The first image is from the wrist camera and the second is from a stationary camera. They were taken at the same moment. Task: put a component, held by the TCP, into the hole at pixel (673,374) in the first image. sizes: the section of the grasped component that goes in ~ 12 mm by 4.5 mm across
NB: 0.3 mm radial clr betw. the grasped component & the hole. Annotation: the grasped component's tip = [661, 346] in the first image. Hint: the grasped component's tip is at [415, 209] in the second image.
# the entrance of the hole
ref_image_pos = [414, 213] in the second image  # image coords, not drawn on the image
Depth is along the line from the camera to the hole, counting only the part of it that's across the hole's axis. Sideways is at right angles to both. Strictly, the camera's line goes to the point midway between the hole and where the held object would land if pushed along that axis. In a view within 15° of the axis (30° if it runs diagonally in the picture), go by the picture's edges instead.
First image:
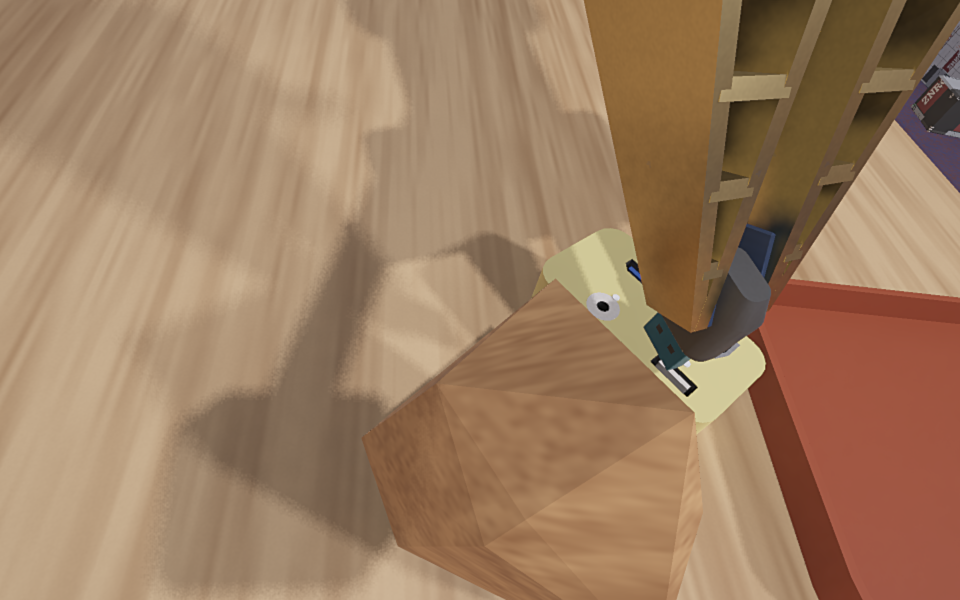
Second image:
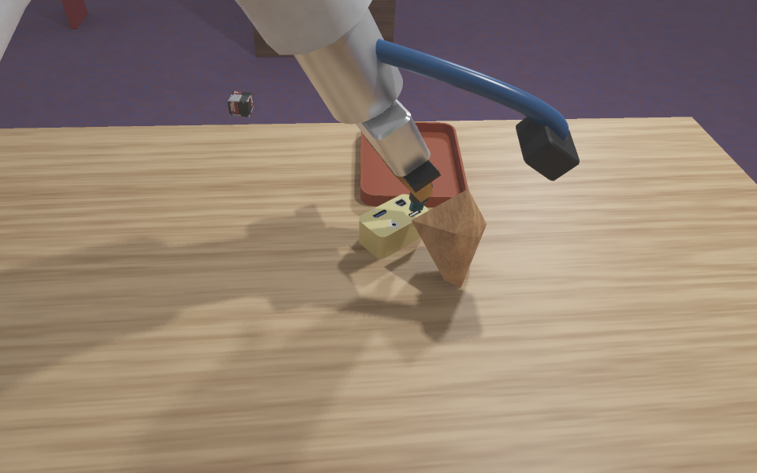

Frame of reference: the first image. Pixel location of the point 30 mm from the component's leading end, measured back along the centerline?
[733, 283]

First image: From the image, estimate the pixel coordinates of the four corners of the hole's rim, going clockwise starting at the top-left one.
[649, 361], [661, 351], [698, 387], [687, 397]

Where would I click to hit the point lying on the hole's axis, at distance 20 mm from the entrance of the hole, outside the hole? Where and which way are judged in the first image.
[712, 332]

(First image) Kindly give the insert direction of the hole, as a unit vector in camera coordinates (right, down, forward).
[-0.15, 0.59, 0.79]

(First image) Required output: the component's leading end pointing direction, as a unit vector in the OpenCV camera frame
[-0.16, 0.48, 0.87]

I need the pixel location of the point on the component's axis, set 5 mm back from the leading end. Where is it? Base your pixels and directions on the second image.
[416, 205]

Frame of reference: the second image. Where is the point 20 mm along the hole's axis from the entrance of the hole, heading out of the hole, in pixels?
[416, 196]

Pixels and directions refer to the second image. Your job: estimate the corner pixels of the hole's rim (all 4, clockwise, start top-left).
[407, 214], [417, 209], [421, 212], [411, 217]

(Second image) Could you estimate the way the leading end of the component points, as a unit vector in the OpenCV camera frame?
[-0.18, 0.73, 0.66]

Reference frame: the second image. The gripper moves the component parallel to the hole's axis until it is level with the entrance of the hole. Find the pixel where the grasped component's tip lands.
[414, 219]

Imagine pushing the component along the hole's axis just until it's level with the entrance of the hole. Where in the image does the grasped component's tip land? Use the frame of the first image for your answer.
[643, 369]

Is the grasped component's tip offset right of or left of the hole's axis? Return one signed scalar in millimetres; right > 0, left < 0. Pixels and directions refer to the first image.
-6

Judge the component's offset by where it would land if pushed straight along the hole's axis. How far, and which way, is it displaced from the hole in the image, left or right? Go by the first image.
6 mm left

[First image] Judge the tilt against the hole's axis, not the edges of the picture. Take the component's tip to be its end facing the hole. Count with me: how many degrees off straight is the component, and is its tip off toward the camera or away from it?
5.5 degrees, away from the camera.

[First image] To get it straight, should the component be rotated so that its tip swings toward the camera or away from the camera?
Toward the camera

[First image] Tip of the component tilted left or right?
Left

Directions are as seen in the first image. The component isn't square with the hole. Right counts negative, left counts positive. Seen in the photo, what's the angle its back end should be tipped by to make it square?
5.7°

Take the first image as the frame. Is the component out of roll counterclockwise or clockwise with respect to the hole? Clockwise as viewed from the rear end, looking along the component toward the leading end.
clockwise

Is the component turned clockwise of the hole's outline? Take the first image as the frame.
Yes.

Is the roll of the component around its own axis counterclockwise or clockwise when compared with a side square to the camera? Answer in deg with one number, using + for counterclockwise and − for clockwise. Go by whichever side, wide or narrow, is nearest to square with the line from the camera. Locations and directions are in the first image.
-19.2

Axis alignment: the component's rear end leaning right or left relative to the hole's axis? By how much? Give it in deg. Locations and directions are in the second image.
right, 7.7°

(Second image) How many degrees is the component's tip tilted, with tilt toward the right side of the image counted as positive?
-7.7°
